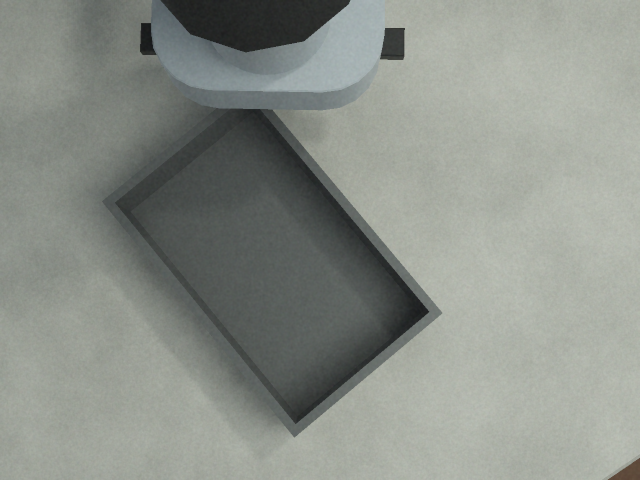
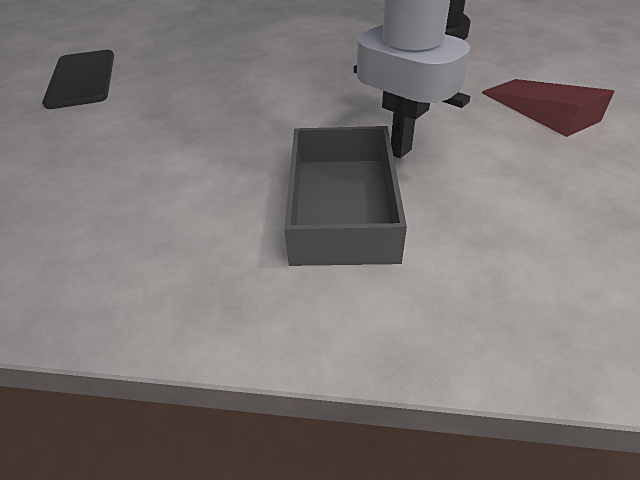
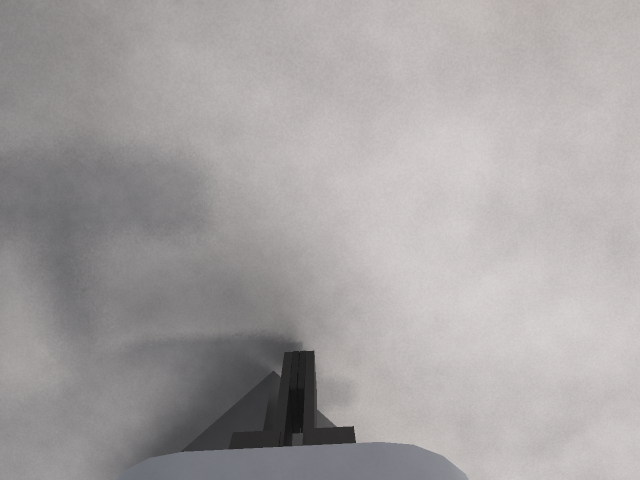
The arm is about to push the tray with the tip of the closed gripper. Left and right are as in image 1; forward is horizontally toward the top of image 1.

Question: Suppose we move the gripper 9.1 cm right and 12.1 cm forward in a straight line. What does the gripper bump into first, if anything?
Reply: Nothing
